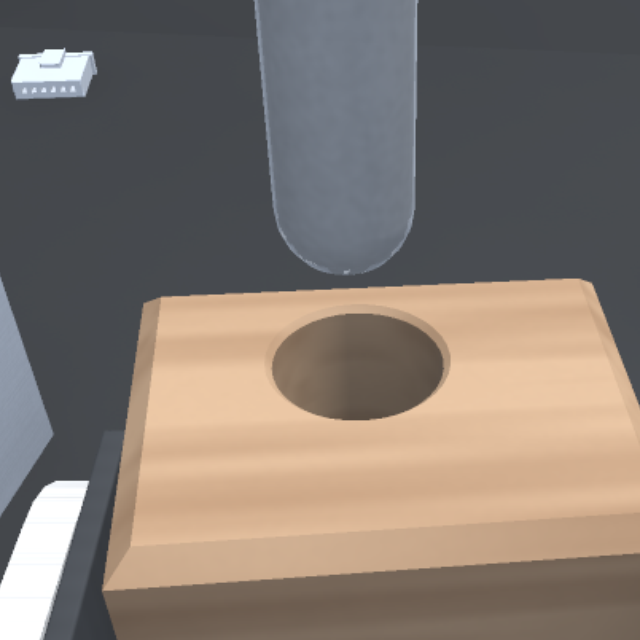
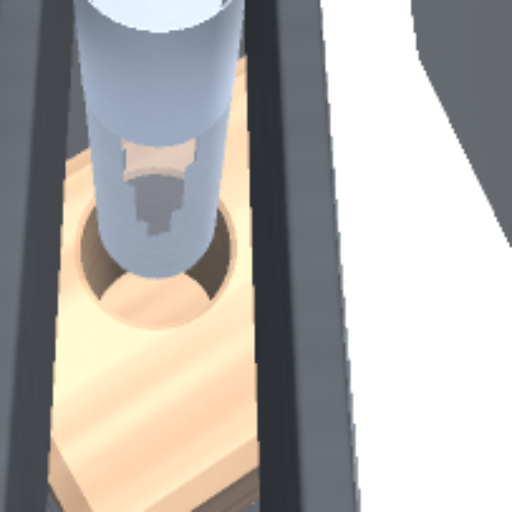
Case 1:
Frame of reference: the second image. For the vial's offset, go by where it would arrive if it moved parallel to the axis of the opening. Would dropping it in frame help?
No
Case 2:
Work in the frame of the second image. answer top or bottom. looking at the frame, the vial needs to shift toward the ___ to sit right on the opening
top
